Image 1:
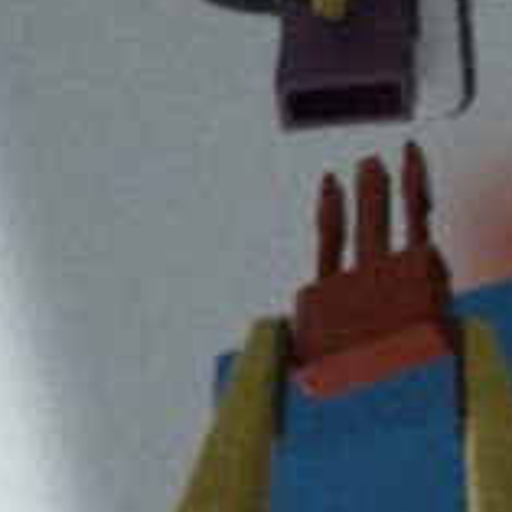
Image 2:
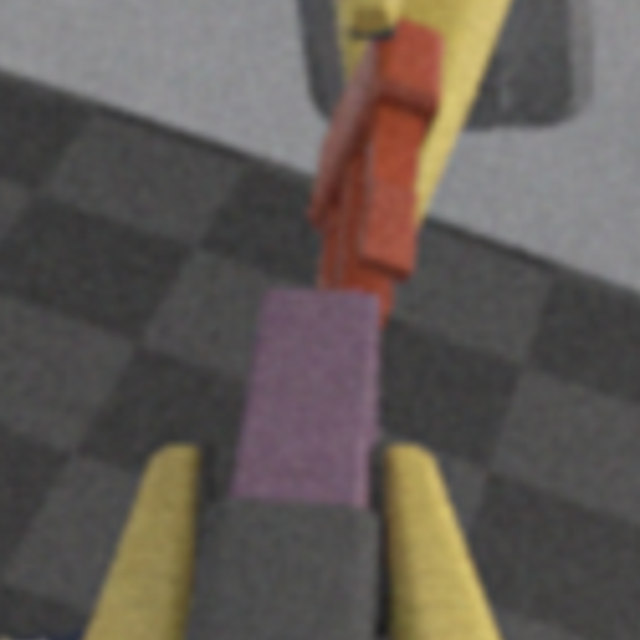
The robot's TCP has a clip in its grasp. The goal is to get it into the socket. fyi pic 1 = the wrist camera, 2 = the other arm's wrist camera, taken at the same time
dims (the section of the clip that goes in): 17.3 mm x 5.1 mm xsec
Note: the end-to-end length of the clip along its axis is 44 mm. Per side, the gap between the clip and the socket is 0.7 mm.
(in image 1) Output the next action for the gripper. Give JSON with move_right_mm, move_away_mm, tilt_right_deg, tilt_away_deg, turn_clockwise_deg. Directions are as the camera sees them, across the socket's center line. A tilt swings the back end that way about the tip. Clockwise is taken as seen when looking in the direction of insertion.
{"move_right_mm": -5.1, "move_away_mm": -1.7, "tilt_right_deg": 0, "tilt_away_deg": 0, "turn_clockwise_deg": 20}
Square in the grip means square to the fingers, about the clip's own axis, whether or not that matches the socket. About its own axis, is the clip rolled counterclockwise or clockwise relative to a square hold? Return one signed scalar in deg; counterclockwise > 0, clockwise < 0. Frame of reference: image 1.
27
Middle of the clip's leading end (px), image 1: [374, 168]
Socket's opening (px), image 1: [344, 102]
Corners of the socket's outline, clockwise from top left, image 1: [284, 90], [399, 80], [403, 114], [290, 124]
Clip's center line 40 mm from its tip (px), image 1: [372, 340]
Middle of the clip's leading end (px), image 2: [358, 322]
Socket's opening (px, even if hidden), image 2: [320, 388]
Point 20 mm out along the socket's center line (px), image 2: [336, 260]
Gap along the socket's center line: 16.6 mm
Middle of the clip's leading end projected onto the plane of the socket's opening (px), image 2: [346, 431]
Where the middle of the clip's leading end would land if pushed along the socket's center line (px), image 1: [375, 112]
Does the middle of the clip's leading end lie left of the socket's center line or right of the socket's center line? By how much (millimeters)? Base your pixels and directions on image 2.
Right, 2.7 mm
